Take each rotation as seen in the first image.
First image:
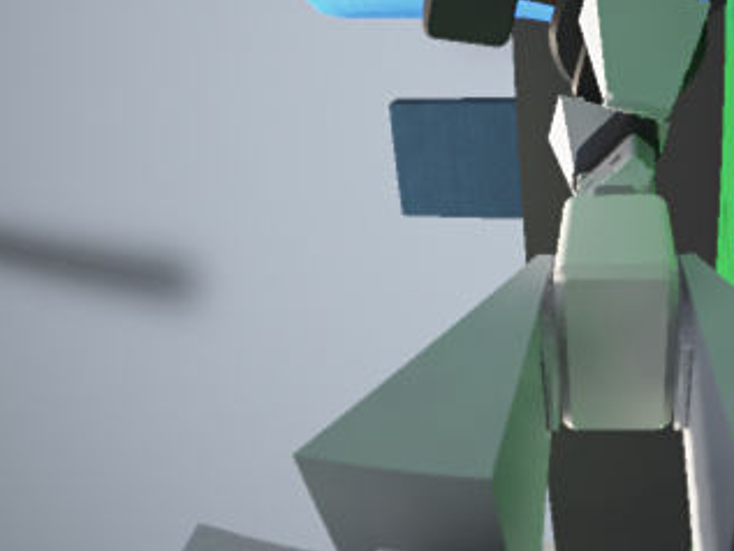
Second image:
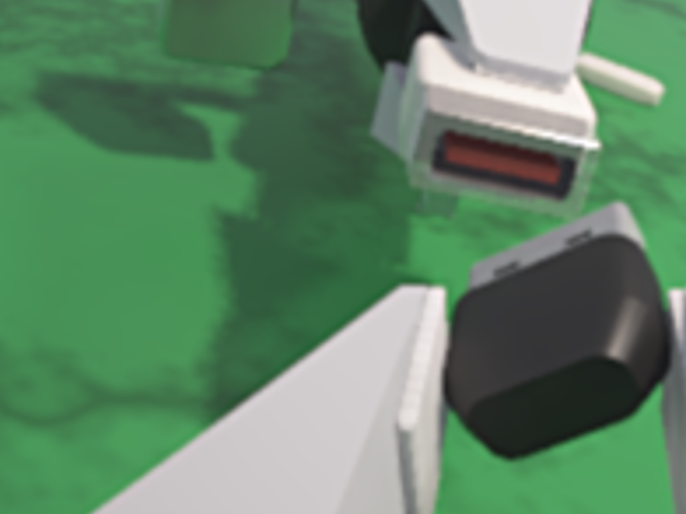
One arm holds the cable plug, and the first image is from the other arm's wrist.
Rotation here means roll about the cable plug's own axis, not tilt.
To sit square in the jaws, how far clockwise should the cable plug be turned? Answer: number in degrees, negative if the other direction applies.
-27

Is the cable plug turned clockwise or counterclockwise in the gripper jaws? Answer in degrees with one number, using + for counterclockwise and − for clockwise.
-27
